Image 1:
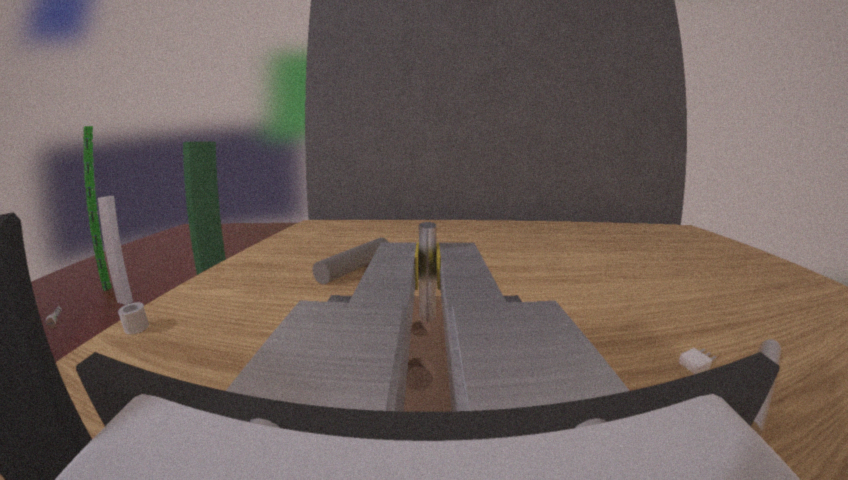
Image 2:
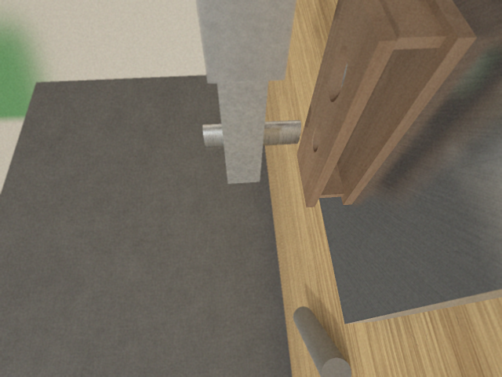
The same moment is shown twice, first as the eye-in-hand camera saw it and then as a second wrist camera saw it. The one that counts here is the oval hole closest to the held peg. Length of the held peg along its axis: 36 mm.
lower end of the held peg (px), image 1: (427, 314)
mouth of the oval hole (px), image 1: (420, 328)
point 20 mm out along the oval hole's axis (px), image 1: (419, 282)
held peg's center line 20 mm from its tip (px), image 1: (427, 267)
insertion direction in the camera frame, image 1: [0.00, 0.97, 0.23]
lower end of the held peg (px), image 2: (298, 132)
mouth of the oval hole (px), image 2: (315, 139)
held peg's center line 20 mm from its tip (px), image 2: (247, 134)
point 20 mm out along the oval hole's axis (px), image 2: (264, 142)
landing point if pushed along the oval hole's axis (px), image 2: (315, 131)
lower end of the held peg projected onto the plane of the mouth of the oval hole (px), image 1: (427, 329)
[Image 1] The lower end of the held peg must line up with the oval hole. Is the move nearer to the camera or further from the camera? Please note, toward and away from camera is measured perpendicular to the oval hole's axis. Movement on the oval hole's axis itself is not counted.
further
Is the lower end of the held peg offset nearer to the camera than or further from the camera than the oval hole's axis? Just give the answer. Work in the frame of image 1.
nearer
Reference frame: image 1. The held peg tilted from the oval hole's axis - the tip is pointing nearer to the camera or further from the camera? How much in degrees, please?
0°
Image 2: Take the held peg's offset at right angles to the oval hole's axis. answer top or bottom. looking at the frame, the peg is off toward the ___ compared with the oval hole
top
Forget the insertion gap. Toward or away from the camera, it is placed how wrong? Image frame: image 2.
Too far away from the camera
